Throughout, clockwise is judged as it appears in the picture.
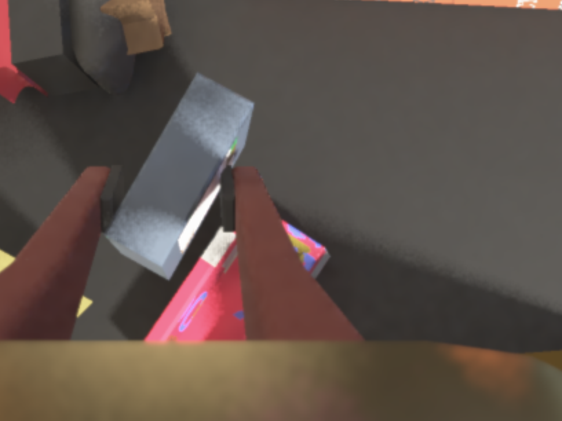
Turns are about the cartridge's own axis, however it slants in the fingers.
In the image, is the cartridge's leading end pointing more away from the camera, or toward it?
away
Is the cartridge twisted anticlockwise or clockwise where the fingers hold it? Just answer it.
clockwise
